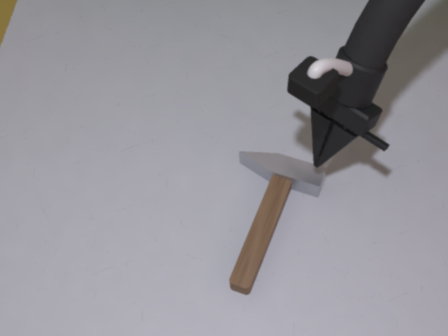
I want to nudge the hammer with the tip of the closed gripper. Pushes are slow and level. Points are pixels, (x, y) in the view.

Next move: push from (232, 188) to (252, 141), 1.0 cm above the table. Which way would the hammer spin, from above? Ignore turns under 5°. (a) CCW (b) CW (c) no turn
b
